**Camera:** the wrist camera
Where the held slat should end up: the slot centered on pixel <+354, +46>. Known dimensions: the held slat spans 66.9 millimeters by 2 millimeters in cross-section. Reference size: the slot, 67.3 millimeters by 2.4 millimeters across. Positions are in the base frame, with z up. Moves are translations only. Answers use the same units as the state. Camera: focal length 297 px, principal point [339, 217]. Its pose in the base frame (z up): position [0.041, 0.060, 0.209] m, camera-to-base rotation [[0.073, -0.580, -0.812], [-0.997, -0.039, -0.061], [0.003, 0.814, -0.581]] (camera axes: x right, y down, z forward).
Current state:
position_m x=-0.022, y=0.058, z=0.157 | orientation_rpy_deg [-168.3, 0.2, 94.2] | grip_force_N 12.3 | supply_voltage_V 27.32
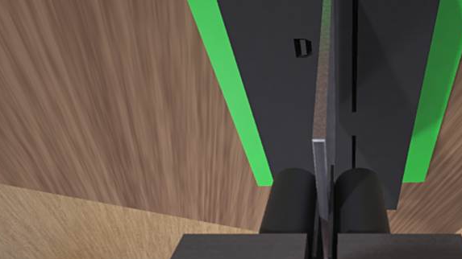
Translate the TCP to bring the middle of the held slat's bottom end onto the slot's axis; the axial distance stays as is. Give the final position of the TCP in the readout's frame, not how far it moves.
x=-0.022, y=0.048, z=0.157

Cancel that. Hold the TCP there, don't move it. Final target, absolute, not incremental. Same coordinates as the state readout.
x=-0.022, y=0.058, z=0.157

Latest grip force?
12.3 N
